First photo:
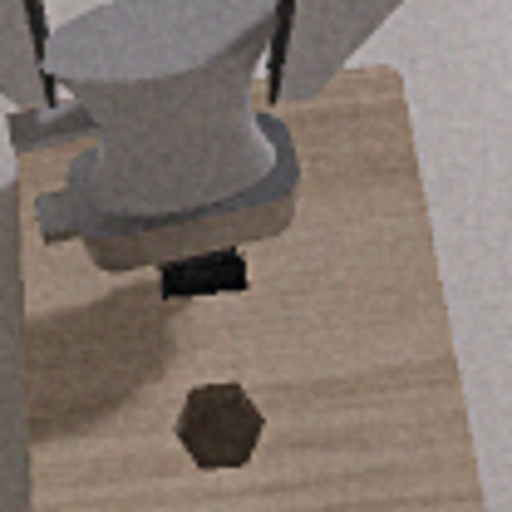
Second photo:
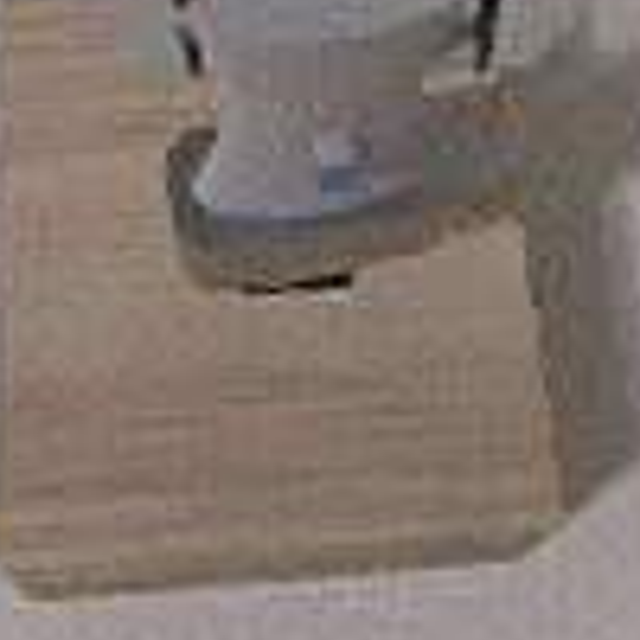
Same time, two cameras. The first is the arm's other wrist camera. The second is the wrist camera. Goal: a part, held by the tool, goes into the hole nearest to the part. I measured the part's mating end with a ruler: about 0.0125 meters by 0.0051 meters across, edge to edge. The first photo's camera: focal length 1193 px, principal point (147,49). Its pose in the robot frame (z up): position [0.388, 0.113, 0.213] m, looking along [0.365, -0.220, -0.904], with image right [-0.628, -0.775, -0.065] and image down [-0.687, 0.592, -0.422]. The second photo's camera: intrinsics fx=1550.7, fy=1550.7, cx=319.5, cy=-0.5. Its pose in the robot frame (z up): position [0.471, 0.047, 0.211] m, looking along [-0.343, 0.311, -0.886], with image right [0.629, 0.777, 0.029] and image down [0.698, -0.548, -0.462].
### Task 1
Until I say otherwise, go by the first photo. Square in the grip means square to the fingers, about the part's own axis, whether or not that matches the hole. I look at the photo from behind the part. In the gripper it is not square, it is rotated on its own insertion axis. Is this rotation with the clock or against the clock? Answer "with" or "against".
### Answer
against
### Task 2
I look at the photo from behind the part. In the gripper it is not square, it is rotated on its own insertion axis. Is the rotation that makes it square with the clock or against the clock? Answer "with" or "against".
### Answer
with
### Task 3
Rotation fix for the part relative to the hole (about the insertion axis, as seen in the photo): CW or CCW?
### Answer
CW
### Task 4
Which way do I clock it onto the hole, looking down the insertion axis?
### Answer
Clockwise
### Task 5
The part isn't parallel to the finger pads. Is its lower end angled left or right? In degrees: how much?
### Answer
3 degrees right
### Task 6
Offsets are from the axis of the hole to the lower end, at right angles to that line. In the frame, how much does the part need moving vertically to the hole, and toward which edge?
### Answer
2.2 mm, toward the bottom edge
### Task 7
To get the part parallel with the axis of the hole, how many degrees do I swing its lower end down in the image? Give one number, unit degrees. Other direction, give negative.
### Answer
-1
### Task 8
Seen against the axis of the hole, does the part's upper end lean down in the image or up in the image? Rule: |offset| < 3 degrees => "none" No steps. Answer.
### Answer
none
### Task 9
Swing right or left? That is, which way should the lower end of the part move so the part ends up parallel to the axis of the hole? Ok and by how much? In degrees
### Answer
1 degree left
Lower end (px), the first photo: (192,246)
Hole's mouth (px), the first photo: (203,275)
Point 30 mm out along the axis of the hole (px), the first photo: (197,220)
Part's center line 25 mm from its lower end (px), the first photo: (184,191)
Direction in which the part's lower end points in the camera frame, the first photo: [0.07, 0.44, 0.89]
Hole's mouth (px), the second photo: (294,266)
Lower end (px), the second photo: (307,260)
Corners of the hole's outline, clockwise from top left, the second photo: (239,249), (344,241), (348,284), (242,292)
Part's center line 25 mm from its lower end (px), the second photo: (314,189)
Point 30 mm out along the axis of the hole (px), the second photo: (297,178)
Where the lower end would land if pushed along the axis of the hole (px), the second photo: (305,284)
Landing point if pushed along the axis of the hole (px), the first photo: (193,262)
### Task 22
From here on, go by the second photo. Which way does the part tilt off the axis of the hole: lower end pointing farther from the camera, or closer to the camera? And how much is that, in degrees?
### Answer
1 degree farther
